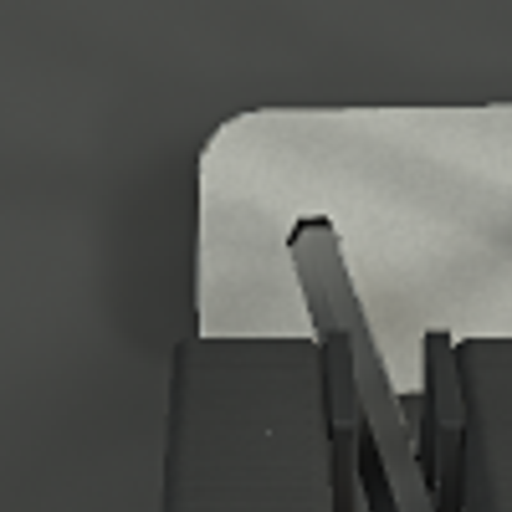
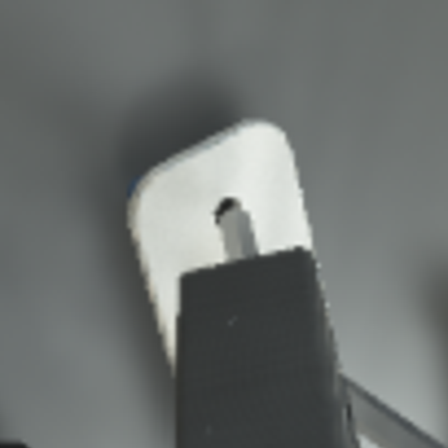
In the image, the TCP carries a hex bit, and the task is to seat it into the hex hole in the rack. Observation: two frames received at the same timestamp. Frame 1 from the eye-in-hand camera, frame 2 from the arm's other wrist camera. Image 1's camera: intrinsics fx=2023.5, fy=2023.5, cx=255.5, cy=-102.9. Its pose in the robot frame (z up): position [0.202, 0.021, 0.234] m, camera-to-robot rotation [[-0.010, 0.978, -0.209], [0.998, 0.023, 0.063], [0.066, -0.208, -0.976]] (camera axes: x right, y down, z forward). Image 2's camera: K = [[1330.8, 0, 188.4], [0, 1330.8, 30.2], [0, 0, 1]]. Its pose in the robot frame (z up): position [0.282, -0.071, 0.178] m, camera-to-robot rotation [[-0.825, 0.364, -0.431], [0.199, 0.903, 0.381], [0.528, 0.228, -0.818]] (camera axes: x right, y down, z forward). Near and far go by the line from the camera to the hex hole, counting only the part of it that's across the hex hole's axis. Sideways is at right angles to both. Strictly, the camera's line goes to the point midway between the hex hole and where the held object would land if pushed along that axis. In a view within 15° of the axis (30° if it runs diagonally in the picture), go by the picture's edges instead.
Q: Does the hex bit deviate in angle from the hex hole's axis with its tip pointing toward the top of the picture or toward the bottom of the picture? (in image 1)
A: up
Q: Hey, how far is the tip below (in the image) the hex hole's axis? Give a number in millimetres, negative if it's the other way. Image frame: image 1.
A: 1
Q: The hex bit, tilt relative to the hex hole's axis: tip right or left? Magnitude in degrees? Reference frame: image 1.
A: left, 4 degrees
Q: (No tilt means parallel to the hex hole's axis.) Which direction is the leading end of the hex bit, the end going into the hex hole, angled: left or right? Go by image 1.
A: left
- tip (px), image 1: (316, 248)
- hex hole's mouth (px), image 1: (313, 241)
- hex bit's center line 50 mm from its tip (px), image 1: (403, 506)
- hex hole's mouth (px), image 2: (228, 212)
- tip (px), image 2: (235, 221)
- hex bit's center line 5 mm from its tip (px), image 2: (238, 239)
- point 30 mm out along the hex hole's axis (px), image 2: (340, 281)
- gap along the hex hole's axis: 3 mm
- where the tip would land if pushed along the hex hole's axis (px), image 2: (223, 214)
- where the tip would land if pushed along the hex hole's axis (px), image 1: (313, 250)
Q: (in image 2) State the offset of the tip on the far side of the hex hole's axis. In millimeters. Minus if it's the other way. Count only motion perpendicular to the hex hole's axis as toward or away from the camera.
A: -1
